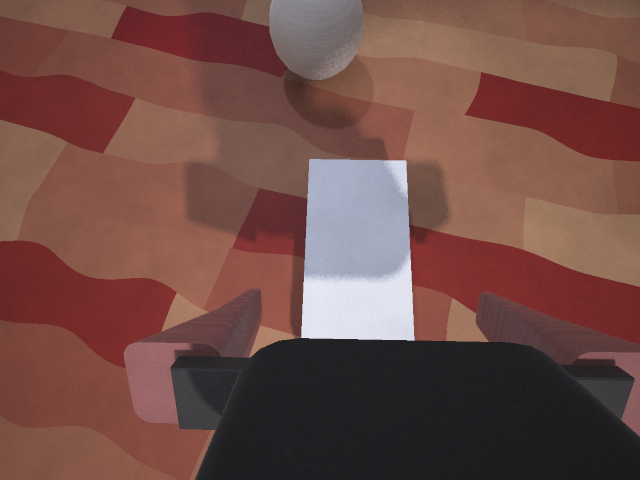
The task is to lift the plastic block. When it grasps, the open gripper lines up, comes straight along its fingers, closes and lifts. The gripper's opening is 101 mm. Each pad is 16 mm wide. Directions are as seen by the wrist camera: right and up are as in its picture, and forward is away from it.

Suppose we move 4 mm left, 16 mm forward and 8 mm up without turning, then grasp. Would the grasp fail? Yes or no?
Yes

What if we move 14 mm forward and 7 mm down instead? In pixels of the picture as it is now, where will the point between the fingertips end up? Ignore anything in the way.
[364, 313]

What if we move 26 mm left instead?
[313, 306]

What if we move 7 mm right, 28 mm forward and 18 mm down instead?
[373, 326]

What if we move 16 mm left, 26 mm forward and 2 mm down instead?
[332, 298]
